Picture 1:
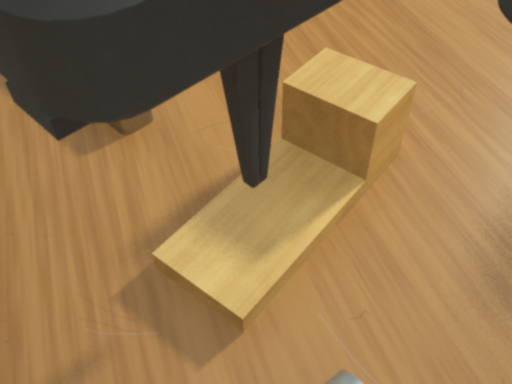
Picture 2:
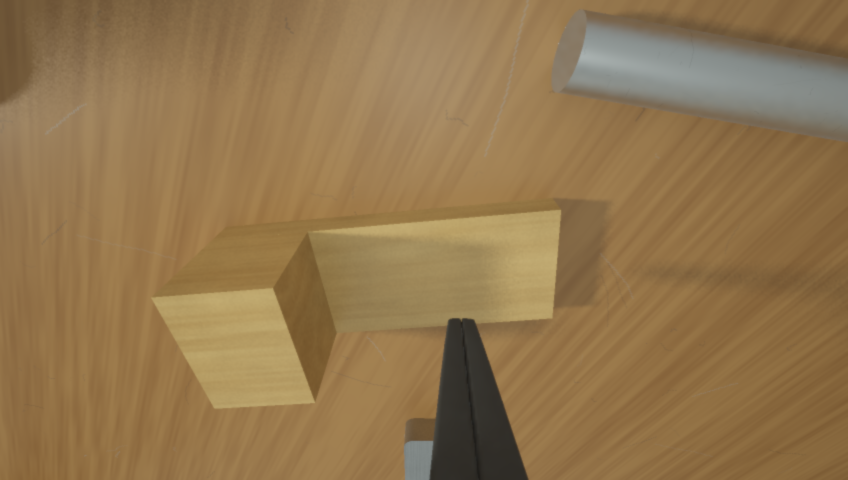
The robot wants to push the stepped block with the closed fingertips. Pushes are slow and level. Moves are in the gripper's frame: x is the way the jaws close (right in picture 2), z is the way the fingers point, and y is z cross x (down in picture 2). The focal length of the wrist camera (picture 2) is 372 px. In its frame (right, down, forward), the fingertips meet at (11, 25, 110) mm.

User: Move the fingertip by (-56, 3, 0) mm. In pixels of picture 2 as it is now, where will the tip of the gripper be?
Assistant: (274, 329)

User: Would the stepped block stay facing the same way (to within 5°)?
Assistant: Yes

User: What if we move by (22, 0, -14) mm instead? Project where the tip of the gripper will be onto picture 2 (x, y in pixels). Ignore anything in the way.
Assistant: (546, 360)

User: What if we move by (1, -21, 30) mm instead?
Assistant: (459, 214)

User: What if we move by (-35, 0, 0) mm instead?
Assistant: (343, 322)

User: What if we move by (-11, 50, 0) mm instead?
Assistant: (423, 429)

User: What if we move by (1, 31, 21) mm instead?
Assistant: (454, 348)
